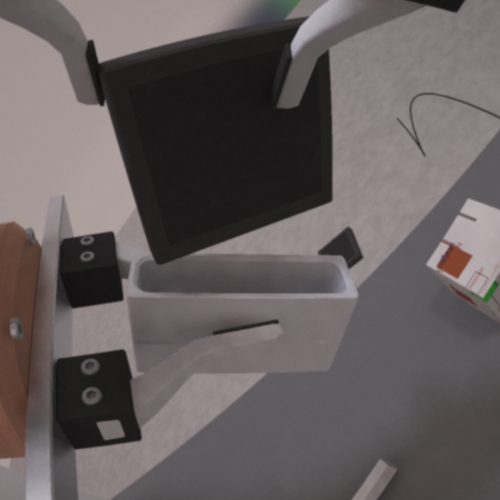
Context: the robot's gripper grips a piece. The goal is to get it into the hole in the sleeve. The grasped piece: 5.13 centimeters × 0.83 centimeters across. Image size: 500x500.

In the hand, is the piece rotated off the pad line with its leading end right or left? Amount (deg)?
11 degrees right

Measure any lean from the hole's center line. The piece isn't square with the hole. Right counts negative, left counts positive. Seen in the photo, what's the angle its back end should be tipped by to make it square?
-11°

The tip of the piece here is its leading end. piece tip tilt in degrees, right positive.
11
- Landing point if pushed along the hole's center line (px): [241, 253]

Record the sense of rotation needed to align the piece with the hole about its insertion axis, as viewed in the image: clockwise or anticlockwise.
clockwise
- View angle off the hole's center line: 49 degrees
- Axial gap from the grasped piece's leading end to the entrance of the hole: 10 mm
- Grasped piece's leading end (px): [245, 225]
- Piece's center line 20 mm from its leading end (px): [236, 157]

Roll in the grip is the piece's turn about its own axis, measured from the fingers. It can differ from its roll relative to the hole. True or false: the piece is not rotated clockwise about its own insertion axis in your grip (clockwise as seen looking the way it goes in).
True

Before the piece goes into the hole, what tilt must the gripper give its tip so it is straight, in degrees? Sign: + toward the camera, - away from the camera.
+2°

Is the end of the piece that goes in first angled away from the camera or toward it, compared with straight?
away
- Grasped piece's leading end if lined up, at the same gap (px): [248, 244]

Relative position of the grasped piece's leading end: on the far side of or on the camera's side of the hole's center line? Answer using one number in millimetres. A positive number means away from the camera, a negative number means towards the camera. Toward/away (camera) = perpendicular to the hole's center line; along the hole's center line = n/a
8

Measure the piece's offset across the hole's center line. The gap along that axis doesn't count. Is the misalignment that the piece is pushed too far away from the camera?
Yes
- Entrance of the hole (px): [244, 274]
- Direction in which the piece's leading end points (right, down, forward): [0.17, 0.76, 0.63]
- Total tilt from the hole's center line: 11 degrees
